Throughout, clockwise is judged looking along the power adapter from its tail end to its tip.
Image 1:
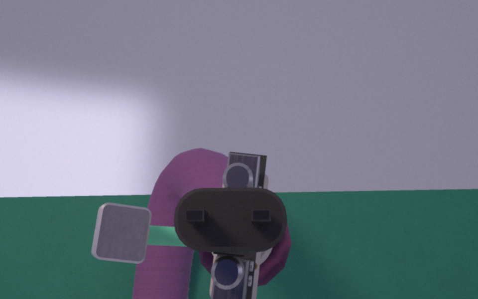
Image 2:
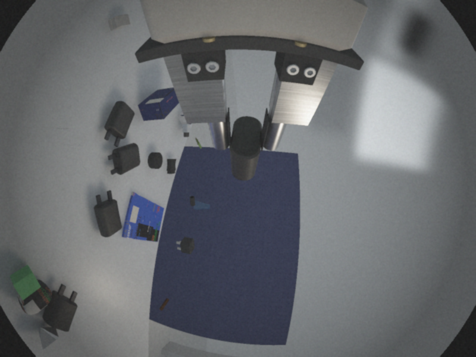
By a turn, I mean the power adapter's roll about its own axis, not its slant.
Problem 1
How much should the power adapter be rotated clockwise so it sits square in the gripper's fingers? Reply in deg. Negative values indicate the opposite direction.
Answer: -7

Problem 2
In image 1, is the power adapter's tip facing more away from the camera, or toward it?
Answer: toward

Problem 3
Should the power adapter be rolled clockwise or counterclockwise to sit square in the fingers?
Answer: counterclockwise
